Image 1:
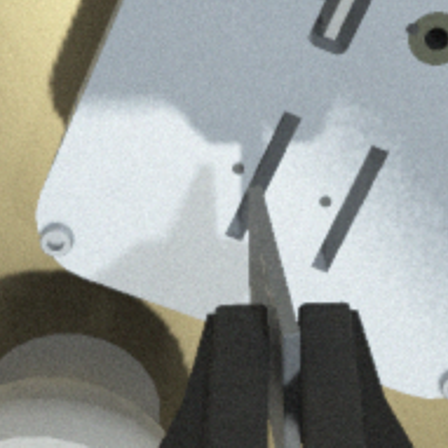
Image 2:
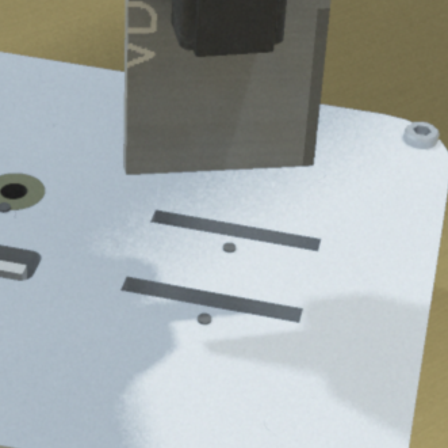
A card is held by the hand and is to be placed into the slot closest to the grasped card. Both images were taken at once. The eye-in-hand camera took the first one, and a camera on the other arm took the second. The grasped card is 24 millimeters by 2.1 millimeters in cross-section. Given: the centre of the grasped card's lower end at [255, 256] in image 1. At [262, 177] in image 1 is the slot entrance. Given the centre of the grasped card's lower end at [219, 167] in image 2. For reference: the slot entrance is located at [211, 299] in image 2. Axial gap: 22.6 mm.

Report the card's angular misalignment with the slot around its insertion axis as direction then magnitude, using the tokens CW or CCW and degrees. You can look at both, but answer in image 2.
CCW 24
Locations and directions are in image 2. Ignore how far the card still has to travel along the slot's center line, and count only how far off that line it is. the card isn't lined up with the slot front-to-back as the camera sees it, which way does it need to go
back, away from the camera
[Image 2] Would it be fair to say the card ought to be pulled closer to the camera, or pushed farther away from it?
pushed
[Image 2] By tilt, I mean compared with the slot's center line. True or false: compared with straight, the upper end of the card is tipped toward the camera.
False
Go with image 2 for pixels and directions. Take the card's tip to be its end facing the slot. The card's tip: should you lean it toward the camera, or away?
away
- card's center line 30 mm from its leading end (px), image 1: [289, 404]
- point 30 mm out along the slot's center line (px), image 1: [260, 287]
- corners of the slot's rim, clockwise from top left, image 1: [284, 111], [302, 117], [241, 241], [224, 235]
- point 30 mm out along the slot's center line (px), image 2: [221, 113]
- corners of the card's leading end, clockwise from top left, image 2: [123, 168], [309, 159], [314, 167], [125, 176]
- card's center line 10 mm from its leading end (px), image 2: [224, 93]
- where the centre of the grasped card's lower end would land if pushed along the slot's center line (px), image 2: [212, 303]
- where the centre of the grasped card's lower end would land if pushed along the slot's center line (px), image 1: [257, 176]
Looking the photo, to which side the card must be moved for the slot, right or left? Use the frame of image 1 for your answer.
Right
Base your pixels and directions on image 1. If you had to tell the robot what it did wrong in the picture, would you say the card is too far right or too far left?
I'd say it's too far left.
